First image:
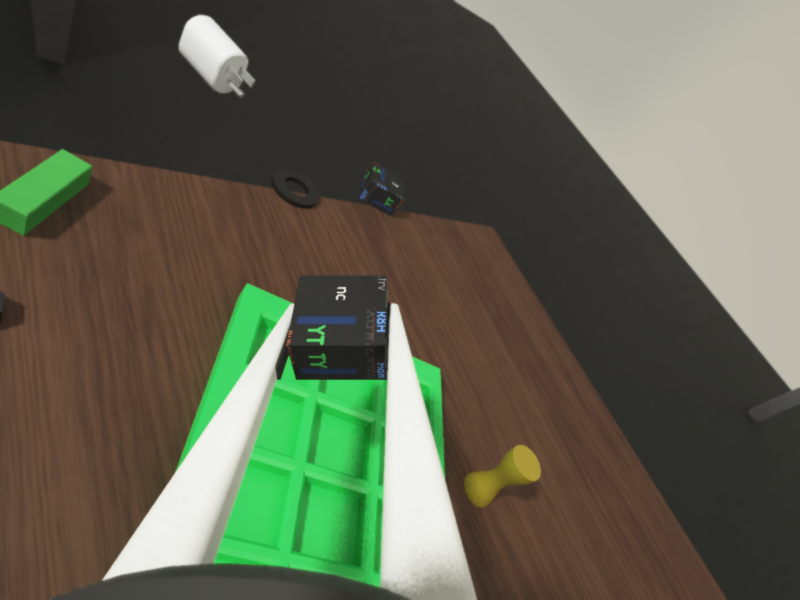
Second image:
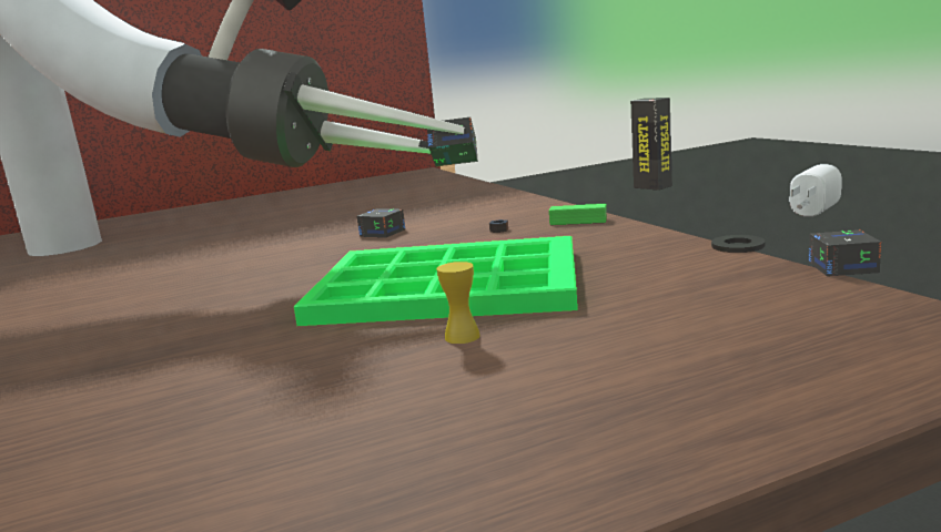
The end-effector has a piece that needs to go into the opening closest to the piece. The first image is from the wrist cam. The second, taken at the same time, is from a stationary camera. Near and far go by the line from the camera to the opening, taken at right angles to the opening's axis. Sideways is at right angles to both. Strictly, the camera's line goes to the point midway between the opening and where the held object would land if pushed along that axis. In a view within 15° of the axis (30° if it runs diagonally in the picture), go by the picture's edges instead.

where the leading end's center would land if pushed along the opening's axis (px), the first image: [266, 428]

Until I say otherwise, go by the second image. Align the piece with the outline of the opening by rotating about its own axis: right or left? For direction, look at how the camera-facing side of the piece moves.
left

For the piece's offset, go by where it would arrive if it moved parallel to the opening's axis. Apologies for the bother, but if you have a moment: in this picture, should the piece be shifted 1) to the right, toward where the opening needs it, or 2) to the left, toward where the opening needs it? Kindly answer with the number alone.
1

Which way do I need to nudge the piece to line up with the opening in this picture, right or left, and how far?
Right, 7.8 mm
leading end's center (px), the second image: [453, 154]
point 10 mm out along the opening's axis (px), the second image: [473, 239]

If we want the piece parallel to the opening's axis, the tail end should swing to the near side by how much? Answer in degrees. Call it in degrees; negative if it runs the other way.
34

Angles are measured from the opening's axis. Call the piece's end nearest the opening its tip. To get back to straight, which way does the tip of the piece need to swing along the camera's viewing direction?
Away from the camera
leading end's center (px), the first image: [344, 343]
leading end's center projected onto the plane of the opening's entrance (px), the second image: [464, 252]

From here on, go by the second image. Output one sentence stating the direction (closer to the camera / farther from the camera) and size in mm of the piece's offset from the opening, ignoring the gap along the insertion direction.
The piece is 1.3 mm farther from the camera.

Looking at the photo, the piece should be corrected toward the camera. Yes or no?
Yes
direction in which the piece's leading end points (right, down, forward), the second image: [0.07, 0.95, -0.30]
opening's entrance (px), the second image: [474, 251]

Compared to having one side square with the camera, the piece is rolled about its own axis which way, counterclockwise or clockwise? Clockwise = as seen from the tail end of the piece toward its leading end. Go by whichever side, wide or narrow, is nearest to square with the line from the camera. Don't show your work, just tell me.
clockwise
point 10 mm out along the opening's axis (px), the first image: [279, 404]
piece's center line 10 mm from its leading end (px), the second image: [452, 142]
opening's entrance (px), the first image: [270, 413]
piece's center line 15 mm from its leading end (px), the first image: [341, 318]

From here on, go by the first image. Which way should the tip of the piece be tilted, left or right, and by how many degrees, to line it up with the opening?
Left, 28 degrees

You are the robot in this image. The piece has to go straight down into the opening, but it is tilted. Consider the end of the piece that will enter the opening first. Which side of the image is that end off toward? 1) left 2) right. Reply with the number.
2

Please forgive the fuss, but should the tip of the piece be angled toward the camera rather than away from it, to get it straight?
Yes
